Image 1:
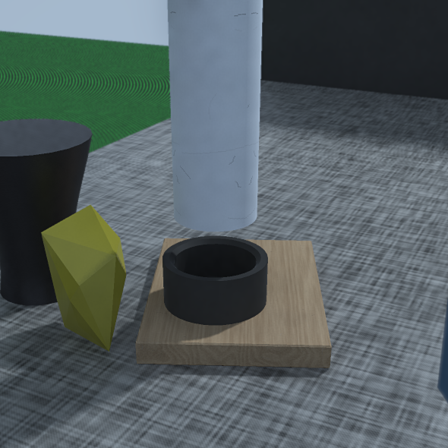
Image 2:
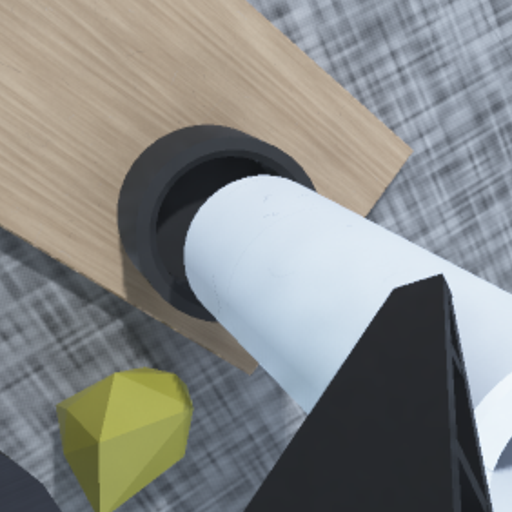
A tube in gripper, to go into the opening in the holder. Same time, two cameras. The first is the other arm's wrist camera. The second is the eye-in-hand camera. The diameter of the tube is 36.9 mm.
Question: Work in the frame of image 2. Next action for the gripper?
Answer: It's lined up and straight, so guide it straight in.
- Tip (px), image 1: (215,215)
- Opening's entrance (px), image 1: (215,256)
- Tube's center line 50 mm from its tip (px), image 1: (215,102)
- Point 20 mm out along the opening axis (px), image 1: (215,216)
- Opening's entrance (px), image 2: (234,232)
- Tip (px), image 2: (262,252)
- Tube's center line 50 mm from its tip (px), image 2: (347,316)
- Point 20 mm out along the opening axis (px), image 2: (259,251)
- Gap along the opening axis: 20.7 mm
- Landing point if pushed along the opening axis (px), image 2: (235,232)
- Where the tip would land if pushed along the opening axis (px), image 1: (215,257)
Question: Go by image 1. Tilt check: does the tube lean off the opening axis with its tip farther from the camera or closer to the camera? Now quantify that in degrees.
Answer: 0°
